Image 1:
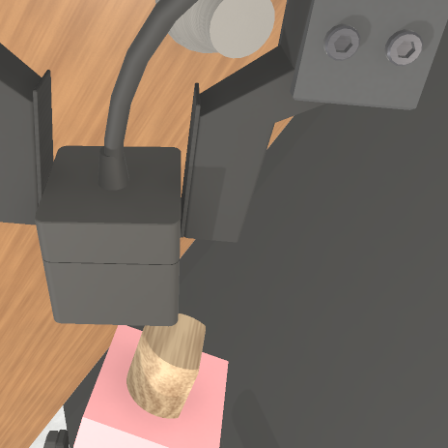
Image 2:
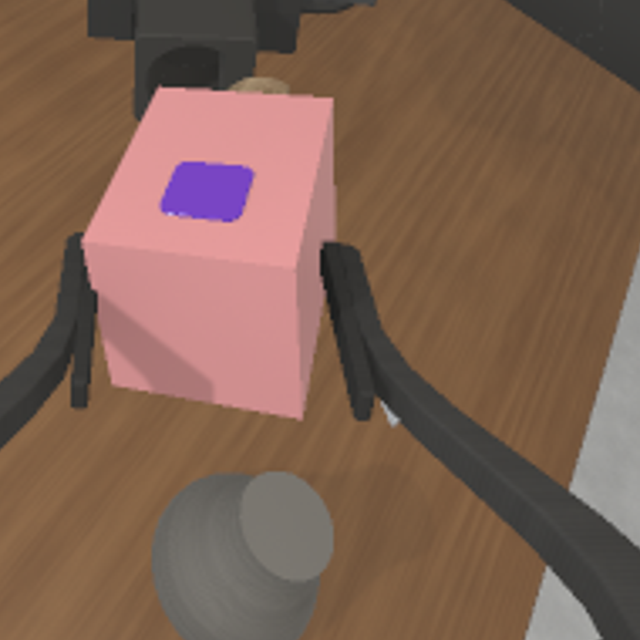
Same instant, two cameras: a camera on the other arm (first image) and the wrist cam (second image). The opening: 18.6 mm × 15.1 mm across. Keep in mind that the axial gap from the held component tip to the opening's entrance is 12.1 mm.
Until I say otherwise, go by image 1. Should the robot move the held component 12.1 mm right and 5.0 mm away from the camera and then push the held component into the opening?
No. That move goes the wrong way. Swing the held component's back end 16° right and 6° away from the camera, pivoting on its leading end. Twist it 10° clockwise, as seen from its back end. Shift the held component 12.1 mm left and 5.0 mm away from the camera. Then guide it straight in.
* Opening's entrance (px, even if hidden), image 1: (120, 281)
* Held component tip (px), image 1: (181, 339)
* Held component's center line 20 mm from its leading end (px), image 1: (156, 402)
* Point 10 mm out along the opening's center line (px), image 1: (123, 314)
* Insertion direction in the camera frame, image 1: [-0.01, -0.78, -0.62]
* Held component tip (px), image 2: (264, 113)
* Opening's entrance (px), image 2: (193, 82)
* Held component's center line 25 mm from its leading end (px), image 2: (235, 205)
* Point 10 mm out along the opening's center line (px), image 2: (194, 119)
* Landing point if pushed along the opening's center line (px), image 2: (260, 68)
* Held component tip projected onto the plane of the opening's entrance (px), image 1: (183, 298)
